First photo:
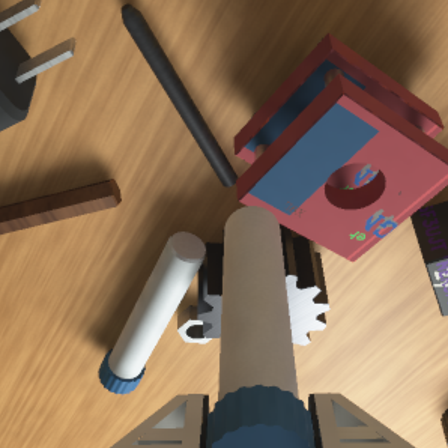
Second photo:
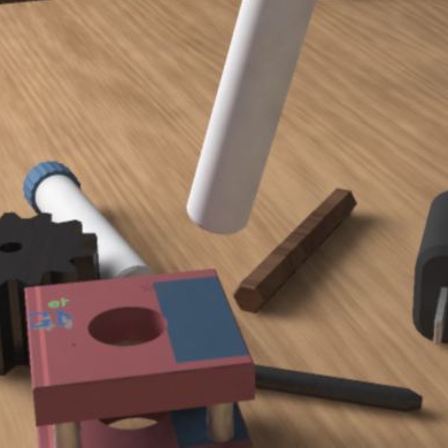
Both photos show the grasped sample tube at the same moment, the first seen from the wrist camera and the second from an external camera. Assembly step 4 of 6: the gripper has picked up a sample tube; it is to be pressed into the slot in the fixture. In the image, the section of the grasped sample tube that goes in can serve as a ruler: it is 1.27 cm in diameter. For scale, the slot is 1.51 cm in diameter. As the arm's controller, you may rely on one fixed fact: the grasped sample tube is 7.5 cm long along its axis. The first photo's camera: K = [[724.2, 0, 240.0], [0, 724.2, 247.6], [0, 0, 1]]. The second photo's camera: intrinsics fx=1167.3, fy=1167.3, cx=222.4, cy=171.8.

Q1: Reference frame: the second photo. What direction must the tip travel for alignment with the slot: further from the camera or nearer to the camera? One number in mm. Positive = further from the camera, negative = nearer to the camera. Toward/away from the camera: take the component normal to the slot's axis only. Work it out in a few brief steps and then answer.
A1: The second photo: tip at (216, 217), slot at (127, 325)
The first photo: tip at (252, 229), slot at (355, 187)
Let g be the gap along the axis, d the offset away from the second photo's camera, and s the offset to the right in the second photo
s ≈ 18.2 mm
In the second photo it looks 20.5 mm out along the axis: 0.87 g + 0.49 d - 0.02 s = 20.5
In the first photo it looks -24.9 mm across the axis (right is positive): -0.88 d - 0.48 s = -24.9
Solving: g = 13.6 mm, d = 18.4 mm
=> -18.4
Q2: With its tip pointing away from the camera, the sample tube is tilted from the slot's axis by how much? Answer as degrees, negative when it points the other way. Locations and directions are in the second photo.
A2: 11
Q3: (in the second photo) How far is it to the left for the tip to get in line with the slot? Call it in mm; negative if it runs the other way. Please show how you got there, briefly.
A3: Tip at (216, 217), slot at (127, 325)
Gap along the axis ≈ 13.5 mm
Pushed straight in, it lands at (217, 277)
Its miss has a component of 91.8 px to the right
Scale that way ≈ 5.05 px/mm
Offset = 91.8 / 5.05 = 18.2 mm
=> 18.2
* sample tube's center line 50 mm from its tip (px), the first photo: (257, 360)
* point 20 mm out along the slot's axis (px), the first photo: (368, 244)
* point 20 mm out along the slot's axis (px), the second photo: (122, 230)
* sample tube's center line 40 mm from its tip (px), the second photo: (266, 43)
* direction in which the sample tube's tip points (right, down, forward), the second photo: [-0.23, 0.82, 0.52]
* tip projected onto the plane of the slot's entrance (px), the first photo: (249, 190)
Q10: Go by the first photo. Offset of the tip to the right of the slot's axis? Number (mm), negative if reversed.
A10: -25.5
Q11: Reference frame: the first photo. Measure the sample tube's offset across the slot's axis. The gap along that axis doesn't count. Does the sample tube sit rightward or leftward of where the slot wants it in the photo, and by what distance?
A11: Leftward, 25.5 mm
